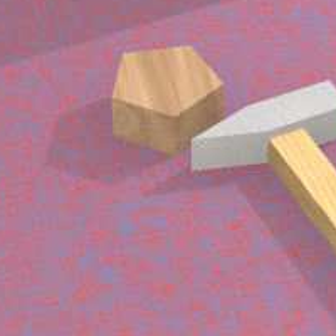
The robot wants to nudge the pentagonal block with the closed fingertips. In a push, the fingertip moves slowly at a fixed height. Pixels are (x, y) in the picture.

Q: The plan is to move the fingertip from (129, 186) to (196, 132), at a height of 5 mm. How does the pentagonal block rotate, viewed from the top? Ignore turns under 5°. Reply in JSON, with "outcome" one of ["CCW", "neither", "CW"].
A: {"outcome": "CCW"}
